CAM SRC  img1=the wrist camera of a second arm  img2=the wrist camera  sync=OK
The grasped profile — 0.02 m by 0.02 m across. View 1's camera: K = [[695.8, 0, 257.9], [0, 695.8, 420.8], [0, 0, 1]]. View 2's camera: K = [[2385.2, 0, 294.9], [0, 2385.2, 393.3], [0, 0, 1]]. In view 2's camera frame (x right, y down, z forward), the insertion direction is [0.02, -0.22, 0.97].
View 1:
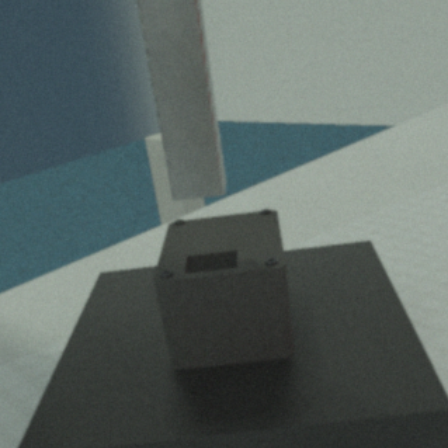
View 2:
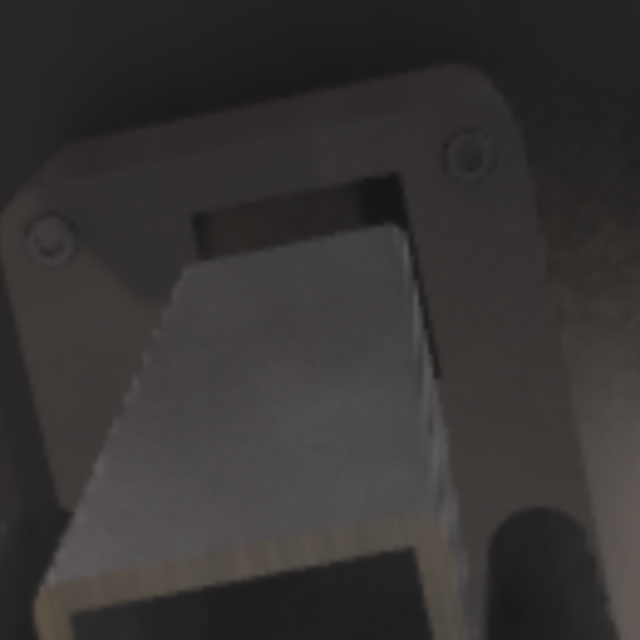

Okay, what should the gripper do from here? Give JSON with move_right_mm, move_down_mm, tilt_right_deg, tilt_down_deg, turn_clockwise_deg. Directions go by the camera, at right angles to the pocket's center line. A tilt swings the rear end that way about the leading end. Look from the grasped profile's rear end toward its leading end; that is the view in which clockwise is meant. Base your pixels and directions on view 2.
{"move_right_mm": -0.1, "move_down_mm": 0.0, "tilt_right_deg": 0, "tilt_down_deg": 1, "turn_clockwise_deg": 0}
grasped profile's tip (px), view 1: (199, 190)
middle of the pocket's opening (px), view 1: (211, 261)
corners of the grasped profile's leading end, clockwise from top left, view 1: (176, 187), (226, 180), (225, 194), (172, 201)
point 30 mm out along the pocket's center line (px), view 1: (199, 186)
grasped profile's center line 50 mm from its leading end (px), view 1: (176, 44)
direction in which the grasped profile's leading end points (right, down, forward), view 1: [0.11, 0.83, 0.55]
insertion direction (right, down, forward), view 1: [0.11, 0.84, 0.54]
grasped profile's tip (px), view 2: (313, 355)
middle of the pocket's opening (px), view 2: (316, 296)
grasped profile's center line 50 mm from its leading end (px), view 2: (299, 499)
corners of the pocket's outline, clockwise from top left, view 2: (189, 214), (399, 171), (441, 377), (234, 418)
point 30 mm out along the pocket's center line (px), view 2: (311, 359)
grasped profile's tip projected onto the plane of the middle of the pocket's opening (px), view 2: (317, 296)
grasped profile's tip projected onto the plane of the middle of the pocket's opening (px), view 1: (211, 261)
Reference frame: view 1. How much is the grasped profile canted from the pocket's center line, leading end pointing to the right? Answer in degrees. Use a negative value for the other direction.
0.1
